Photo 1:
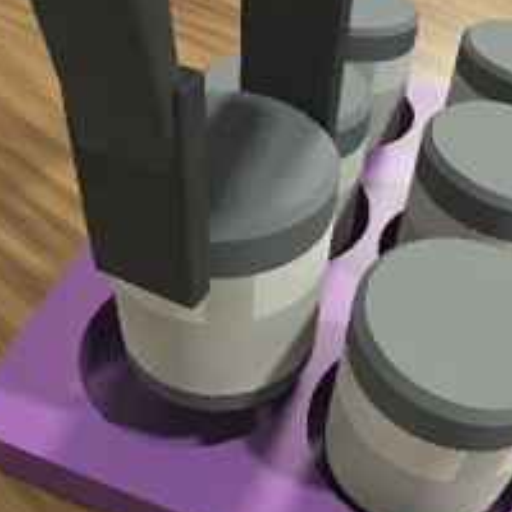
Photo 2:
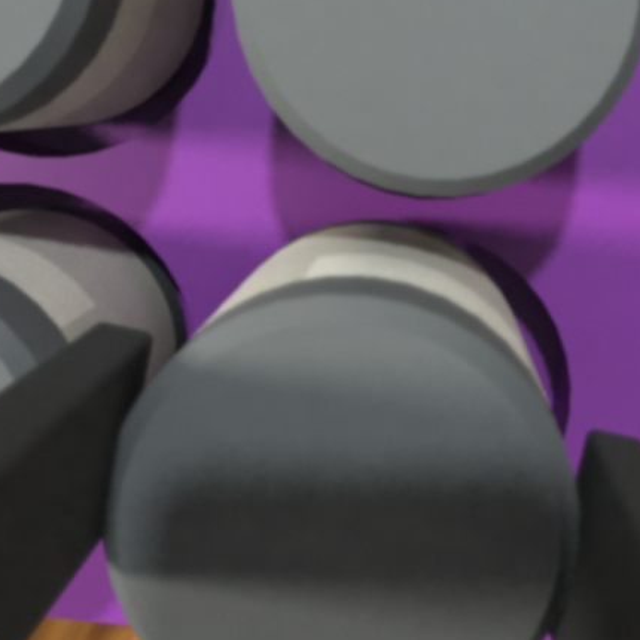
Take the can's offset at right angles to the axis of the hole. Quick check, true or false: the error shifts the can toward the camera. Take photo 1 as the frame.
False

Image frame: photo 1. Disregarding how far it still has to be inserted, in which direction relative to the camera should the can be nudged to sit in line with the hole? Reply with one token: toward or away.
toward

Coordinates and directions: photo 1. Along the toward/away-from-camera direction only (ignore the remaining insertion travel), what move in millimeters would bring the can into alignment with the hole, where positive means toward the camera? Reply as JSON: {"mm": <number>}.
{"mm": 1}

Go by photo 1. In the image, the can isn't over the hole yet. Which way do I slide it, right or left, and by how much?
Left, 7 mm
